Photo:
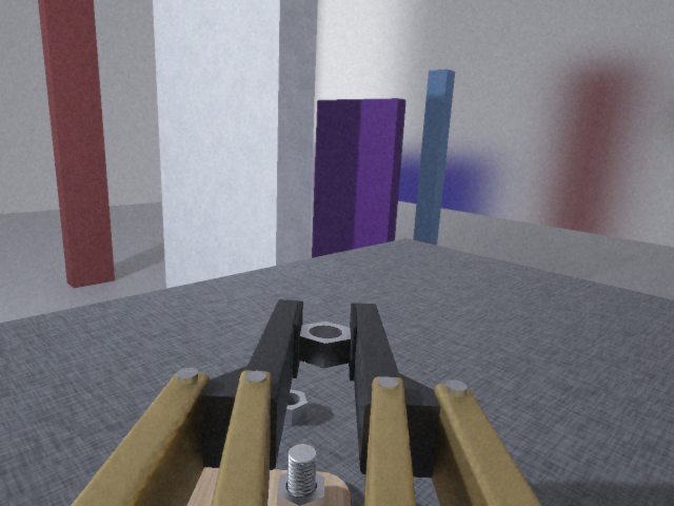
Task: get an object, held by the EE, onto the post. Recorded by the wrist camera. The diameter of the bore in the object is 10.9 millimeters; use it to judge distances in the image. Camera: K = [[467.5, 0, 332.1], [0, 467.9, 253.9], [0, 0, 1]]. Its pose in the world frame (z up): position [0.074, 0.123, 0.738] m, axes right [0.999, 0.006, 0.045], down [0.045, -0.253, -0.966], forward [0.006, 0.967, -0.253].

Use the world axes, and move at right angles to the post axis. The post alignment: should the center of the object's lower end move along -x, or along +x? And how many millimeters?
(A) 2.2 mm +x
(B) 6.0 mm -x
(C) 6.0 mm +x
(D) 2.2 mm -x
B

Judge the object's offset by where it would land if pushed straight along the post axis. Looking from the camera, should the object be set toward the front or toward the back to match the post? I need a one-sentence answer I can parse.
It should be set toward the front.

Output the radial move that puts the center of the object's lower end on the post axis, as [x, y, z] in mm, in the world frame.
[-6.0, -2.4, 0.0]

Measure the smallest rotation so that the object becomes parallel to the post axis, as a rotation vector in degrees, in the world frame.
[2, -1, 0]
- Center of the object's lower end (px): [324, 356]
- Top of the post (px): [302, 452]
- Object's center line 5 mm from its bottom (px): [325, 341]
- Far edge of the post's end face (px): [303, 443]
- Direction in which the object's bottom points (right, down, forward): [-0.06, 0.97, 0.22]
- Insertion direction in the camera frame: [-0.05, 0.97, 0.25]
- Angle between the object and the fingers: 92 degrees
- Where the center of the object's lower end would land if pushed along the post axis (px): [320, 448]
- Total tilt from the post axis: 2 degrees
